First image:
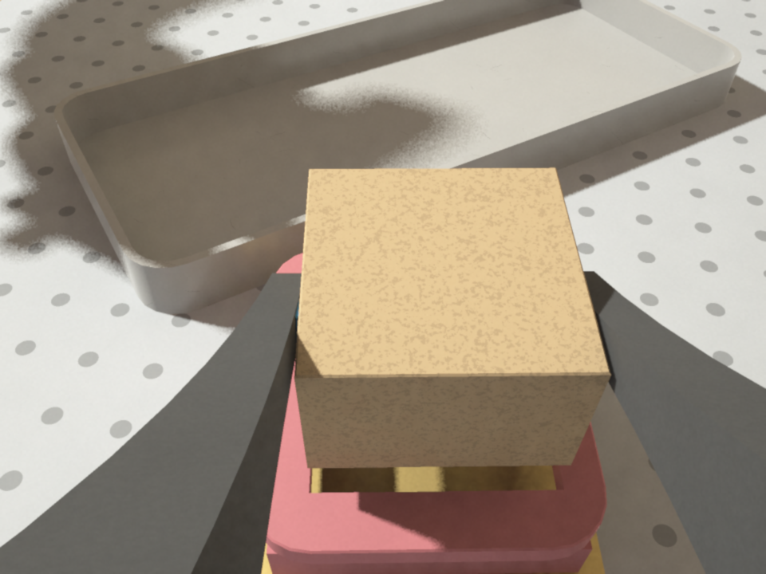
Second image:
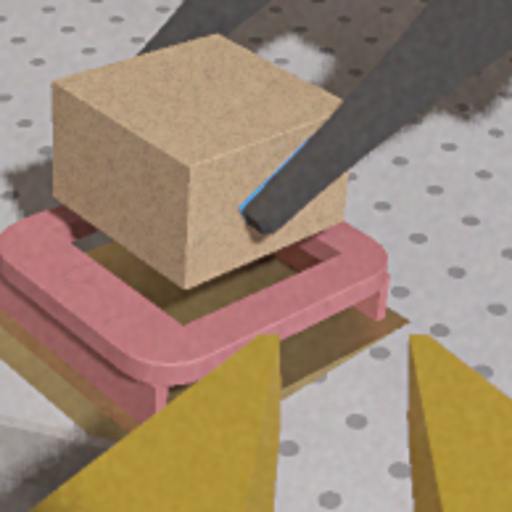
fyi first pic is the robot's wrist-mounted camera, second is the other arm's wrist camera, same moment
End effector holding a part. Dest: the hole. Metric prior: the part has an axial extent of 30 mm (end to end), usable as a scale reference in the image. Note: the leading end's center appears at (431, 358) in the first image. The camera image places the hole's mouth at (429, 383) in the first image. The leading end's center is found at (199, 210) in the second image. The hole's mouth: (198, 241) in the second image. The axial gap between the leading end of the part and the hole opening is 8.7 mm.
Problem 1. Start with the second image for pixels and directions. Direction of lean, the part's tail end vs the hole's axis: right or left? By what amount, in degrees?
0°

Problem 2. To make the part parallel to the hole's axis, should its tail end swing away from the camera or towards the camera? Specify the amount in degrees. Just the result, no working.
0°
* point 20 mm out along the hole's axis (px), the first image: (435, 325)
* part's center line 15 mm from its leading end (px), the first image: (436, 312)
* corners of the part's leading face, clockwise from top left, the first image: (317, 271), (530, 270), (570, 466), (307, 469)
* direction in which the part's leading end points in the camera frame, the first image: [-0.01, 0.65, 0.76]
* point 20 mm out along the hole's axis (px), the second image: (201, 166)
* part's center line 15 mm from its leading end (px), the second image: (202, 152)
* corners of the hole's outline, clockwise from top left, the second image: (51, 229), (210, 171), (342, 253), (183, 326)
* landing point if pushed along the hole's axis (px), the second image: (197, 241)
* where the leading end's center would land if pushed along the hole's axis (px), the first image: (428, 382)

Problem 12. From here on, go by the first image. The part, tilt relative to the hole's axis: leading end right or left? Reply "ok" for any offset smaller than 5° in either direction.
ok
